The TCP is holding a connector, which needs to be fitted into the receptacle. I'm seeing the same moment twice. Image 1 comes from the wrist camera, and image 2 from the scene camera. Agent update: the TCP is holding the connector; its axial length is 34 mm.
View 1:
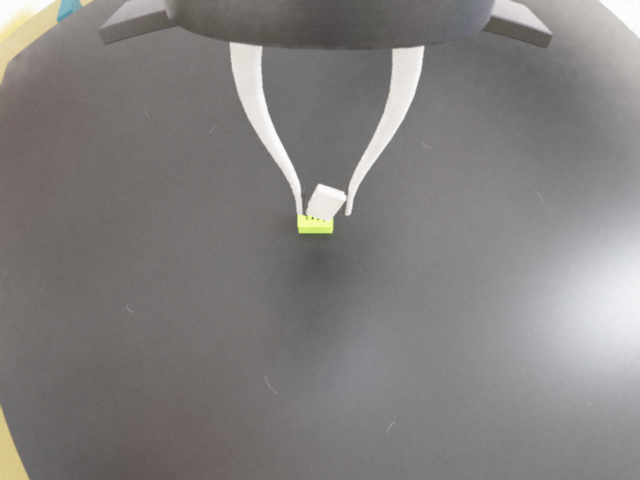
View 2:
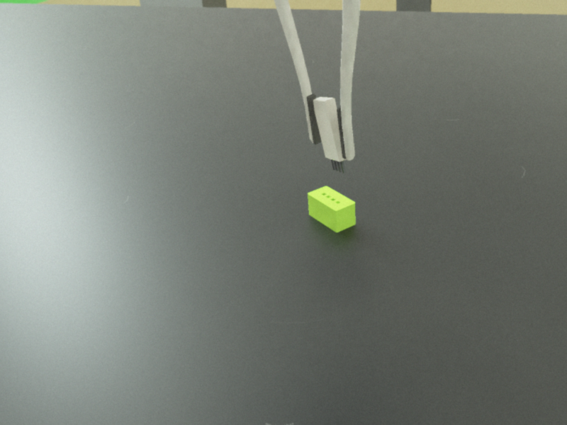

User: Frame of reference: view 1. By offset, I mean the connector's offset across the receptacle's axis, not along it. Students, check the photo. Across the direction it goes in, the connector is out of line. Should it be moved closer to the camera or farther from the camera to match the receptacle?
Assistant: Farther
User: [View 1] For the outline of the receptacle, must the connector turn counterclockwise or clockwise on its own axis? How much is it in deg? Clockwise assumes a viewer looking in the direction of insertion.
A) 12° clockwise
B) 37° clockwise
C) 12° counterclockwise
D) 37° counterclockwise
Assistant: C
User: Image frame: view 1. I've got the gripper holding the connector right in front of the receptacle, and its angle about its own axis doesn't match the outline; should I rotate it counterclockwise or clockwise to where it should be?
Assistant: Rotate it 12° counterclockwise.
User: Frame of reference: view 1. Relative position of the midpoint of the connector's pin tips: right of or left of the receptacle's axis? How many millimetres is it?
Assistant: 0.3 mm left
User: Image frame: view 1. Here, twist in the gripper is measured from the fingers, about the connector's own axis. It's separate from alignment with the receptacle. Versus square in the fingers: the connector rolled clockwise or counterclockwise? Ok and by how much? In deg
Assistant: 11° clockwise
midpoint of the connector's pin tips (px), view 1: (314, 219)
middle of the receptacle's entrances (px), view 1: (315, 218)
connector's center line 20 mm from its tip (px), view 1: (324, 204)
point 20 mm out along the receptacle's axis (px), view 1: (314, 204)
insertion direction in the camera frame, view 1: [0.00, 0.33, 0.94]
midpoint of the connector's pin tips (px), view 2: (339, 171)
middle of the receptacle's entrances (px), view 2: (330, 198)
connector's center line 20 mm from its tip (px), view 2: (329, 129)
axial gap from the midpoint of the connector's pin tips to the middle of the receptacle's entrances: 11.9 mm
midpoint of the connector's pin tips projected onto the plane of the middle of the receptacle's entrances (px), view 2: (340, 194)
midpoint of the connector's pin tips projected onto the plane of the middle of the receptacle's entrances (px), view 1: (315, 226)
